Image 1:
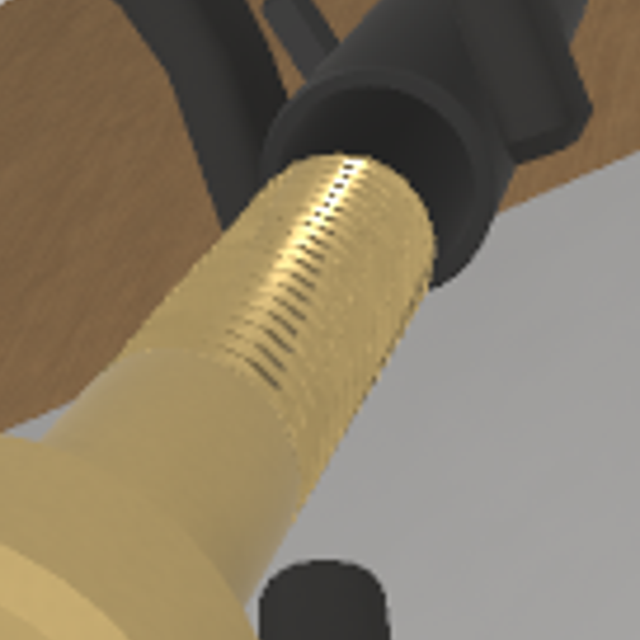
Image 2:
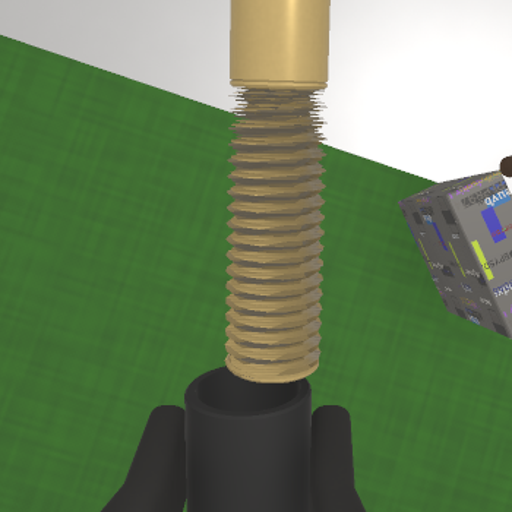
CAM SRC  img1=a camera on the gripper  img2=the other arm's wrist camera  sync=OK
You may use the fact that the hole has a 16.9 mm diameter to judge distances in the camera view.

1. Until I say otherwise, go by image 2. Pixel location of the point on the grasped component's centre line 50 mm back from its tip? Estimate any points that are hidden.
(279, 59)

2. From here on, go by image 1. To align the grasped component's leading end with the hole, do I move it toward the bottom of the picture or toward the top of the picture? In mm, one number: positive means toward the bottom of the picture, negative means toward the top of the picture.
-4

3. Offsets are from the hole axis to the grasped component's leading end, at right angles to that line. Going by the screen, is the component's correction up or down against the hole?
The correction is up on the screen.

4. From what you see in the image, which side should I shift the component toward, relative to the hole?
The right

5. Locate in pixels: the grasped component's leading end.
(345, 242)

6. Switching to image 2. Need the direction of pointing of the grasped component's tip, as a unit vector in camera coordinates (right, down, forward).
[-0.03, 0.99, 0.11]

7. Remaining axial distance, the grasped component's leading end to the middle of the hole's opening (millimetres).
3 mm

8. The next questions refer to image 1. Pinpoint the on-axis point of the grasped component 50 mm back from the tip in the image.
(164, 491)

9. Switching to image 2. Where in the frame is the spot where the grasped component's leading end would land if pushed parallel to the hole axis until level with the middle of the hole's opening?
(272, 378)

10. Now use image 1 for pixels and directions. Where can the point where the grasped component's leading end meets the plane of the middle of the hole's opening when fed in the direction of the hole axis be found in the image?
(351, 233)

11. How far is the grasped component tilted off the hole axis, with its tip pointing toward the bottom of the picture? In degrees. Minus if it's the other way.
0

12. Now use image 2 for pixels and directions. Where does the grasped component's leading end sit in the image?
(272, 364)

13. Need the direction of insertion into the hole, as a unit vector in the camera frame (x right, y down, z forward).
[0.00, 0.99, 0.10]

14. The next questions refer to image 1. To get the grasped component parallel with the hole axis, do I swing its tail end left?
no

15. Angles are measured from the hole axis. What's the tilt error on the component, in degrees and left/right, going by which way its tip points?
2° right

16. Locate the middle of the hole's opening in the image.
(375, 184)

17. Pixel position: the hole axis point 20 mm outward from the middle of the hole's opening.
(327, 258)

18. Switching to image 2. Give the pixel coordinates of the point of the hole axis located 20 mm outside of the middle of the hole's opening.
(247, 266)

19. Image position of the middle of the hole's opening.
(248, 387)

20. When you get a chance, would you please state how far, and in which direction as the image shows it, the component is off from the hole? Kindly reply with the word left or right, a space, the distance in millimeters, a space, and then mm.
right 4 mm
